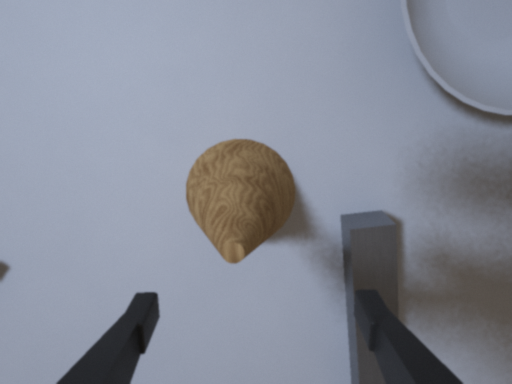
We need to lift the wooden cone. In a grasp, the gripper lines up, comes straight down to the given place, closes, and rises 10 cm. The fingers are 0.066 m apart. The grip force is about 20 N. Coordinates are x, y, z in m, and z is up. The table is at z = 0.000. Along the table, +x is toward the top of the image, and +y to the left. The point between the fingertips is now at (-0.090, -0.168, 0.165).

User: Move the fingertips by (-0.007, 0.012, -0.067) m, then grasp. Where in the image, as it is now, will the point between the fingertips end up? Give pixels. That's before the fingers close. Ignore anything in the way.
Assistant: (232, 244)

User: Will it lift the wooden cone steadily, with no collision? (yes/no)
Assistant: yes
